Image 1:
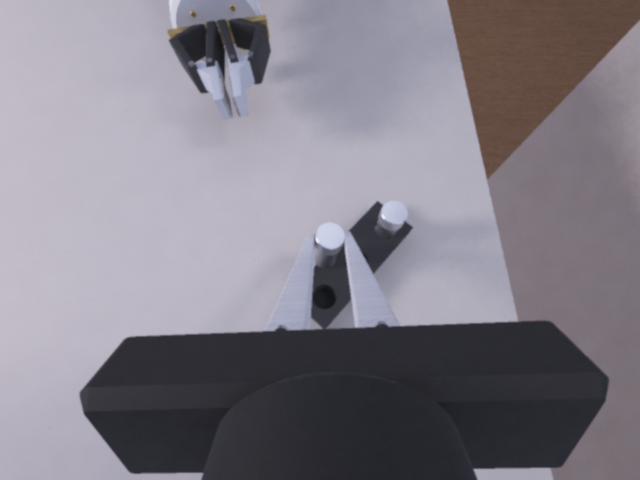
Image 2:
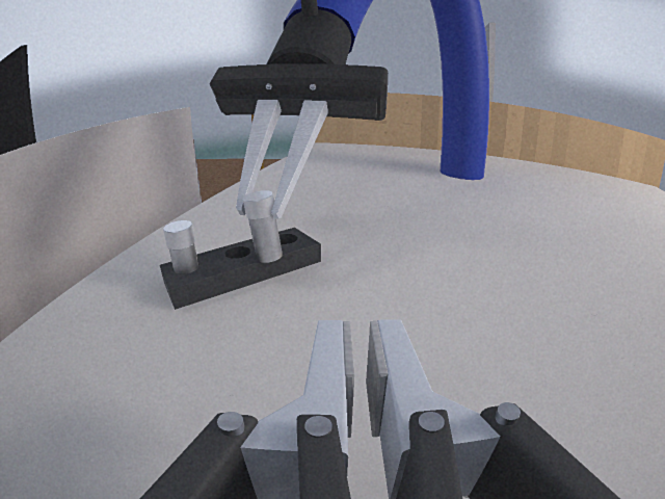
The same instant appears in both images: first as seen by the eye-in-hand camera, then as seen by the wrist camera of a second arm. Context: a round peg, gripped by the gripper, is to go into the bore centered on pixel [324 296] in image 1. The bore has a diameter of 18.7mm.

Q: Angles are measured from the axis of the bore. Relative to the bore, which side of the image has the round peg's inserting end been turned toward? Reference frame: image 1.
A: Left
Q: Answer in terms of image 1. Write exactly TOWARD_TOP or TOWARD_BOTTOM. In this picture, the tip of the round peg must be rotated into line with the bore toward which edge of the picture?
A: TOWARD_TOP
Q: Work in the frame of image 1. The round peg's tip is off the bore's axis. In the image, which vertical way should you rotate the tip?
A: Up
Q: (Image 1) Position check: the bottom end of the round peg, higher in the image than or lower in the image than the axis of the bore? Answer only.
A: Higher
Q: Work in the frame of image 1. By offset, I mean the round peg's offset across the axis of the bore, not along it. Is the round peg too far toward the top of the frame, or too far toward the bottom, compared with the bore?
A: Too far toward the top
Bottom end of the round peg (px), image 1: (324, 258)
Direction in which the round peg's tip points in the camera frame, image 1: [-0.07, 0.41, 0.91]
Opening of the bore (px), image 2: (285, 238)
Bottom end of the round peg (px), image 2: (269, 256)
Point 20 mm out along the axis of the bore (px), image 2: (283, 213)
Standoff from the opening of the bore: 0.9 mm
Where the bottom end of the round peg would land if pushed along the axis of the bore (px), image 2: (269, 257)
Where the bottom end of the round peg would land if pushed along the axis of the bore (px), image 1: (324, 258)
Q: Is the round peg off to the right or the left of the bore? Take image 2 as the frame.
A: It's off to the left.
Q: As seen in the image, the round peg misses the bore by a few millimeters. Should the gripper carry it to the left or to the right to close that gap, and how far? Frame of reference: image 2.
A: To the right, 12.2 mm
